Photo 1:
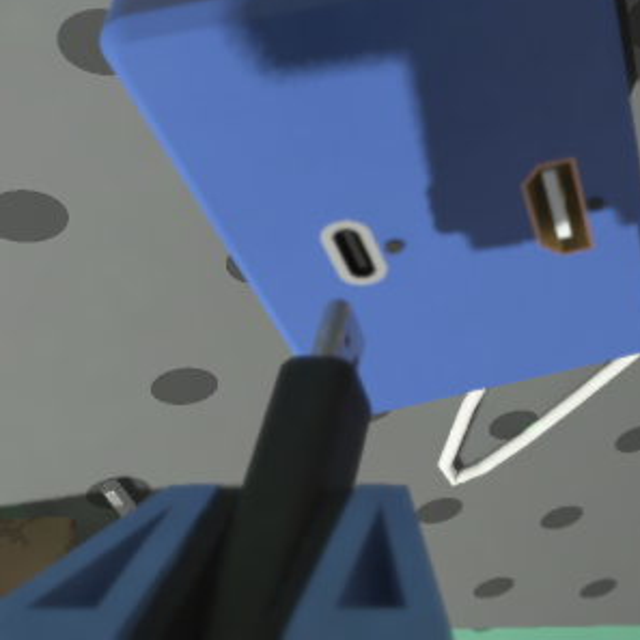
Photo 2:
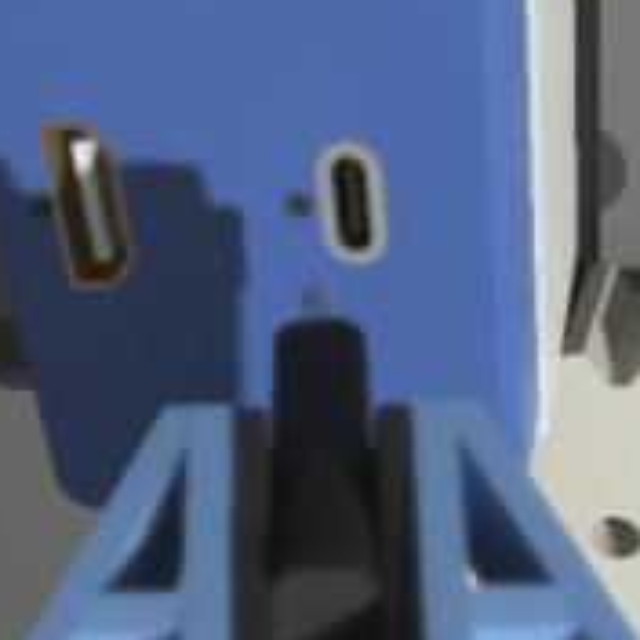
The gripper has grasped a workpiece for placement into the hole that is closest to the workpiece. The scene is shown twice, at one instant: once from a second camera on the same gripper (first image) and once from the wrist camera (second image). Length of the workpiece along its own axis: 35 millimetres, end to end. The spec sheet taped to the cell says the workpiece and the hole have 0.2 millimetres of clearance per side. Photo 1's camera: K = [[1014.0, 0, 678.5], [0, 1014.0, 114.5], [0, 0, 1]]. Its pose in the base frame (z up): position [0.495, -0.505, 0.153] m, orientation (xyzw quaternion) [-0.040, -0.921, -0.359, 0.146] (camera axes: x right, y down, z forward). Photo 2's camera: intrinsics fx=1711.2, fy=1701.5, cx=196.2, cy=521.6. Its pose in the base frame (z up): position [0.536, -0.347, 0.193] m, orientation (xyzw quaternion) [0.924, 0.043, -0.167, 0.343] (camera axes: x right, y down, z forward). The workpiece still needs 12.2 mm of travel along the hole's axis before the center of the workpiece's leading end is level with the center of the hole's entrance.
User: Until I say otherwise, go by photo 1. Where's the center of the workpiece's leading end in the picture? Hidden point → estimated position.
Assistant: (346, 322)

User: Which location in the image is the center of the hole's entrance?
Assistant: (354, 253)

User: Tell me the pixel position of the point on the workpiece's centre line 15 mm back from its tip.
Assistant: (306, 466)

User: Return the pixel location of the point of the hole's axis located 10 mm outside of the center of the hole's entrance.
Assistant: (352, 328)

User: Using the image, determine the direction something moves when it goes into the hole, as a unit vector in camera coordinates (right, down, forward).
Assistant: [-0.20, -0.67, 0.71]

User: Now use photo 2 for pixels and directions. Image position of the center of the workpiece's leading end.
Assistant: (319, 327)

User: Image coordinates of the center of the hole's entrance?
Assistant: (351, 204)

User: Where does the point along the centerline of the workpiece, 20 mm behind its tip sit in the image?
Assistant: (322, 482)

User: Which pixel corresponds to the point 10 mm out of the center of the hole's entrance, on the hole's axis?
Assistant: (328, 267)

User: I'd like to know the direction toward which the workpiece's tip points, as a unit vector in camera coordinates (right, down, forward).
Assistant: [0.04, -0.62, 0.78]

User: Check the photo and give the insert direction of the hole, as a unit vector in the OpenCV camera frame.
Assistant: [0.24, -0.63, 0.74]

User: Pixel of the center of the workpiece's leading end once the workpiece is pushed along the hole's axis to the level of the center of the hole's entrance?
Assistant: (347, 247)

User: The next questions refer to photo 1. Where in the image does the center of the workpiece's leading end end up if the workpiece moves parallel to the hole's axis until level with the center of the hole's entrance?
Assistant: (350, 229)

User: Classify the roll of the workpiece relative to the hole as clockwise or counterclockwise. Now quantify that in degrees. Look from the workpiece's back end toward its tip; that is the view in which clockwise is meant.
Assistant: 5° clockwise

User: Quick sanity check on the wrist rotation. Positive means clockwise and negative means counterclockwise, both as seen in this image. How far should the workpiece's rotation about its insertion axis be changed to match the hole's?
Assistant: -5°

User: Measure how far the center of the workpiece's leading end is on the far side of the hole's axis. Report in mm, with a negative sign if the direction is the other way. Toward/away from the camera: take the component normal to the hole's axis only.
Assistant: -4.0

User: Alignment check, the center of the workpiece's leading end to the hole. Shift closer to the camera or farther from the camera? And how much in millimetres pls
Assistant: 4.0 mm farther

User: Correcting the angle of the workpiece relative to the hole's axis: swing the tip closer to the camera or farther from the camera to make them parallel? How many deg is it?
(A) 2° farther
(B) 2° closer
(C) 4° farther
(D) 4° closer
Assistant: C

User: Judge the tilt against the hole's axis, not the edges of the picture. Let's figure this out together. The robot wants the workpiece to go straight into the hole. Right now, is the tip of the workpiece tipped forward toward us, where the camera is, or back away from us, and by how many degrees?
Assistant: Forward toward us, 4 degrees.

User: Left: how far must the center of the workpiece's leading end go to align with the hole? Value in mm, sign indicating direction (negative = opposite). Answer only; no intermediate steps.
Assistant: -0.6

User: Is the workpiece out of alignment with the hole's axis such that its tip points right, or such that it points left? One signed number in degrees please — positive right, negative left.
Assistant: 11

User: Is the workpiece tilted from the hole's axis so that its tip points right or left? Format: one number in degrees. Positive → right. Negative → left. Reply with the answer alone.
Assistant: 11

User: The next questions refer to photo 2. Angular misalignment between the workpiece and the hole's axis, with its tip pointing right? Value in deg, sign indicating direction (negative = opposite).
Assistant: -11

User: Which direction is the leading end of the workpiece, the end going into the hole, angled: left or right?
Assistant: left
